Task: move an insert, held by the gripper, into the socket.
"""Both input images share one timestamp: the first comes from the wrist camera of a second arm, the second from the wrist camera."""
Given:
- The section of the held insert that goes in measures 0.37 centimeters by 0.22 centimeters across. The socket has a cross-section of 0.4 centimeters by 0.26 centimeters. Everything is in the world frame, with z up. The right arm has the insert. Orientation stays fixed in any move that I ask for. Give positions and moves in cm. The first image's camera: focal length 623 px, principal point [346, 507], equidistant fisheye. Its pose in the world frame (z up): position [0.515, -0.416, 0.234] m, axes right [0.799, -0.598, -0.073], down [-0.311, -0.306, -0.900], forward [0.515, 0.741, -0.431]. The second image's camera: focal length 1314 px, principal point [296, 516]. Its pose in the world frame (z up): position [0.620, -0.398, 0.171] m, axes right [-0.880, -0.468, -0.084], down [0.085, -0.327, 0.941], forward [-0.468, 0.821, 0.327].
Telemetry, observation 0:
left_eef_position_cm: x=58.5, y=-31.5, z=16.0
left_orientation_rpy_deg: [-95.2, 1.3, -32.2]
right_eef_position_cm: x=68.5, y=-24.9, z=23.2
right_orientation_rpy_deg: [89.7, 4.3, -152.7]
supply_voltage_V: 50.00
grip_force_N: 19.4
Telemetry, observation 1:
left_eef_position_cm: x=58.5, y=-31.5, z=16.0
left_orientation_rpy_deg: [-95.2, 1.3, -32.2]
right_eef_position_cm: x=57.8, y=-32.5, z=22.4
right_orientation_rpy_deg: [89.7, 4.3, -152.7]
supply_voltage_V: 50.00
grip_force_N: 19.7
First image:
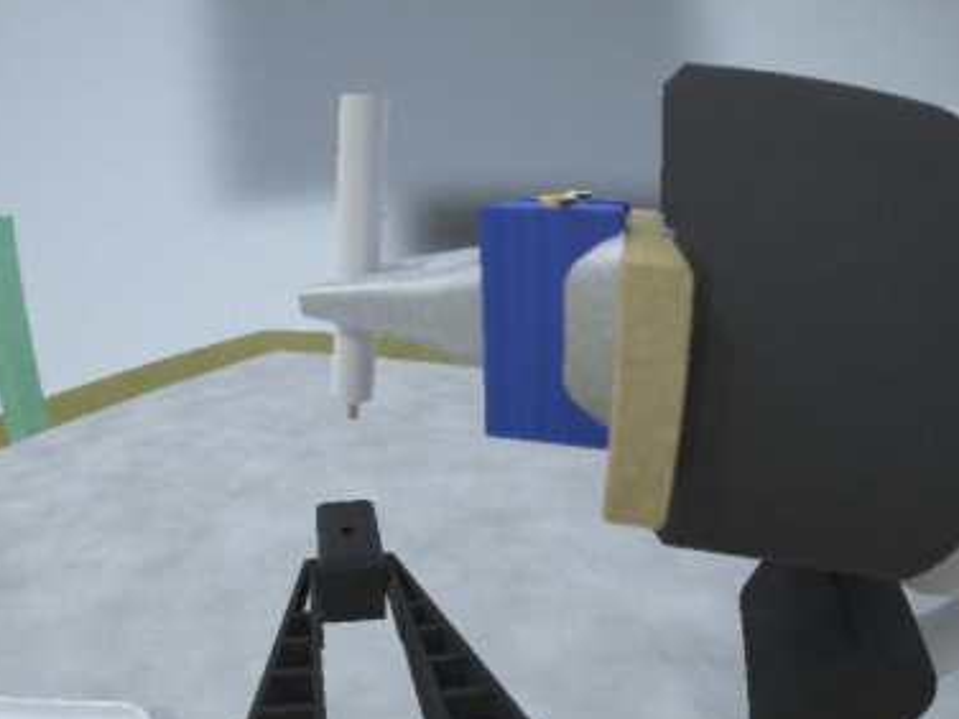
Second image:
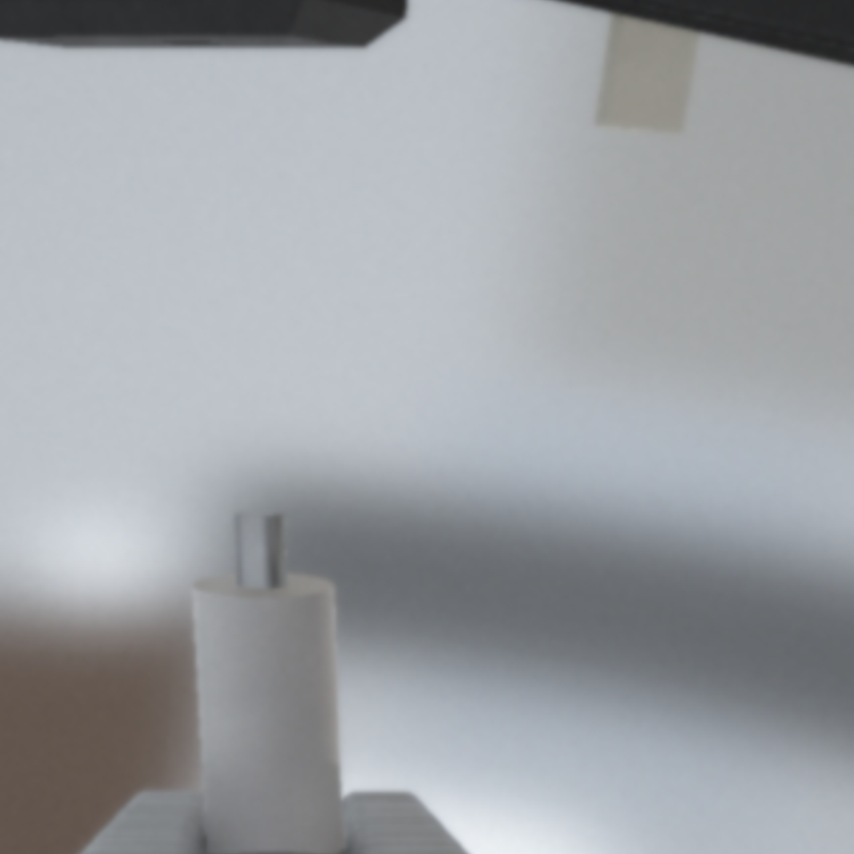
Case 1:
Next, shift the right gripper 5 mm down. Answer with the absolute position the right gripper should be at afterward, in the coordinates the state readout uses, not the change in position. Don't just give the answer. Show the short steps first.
Now at x=57.8, y=-32.5, z=22.4
Move by x=0.0, y=0.0, z=-0.5
x: 57.8 + 0.0 = 57.8
y: -32.5 + 0.0 = -32.5
z: 22.4 - 0.5 = 21.9
Final answer: x=57.8, y=-32.5, z=21.9
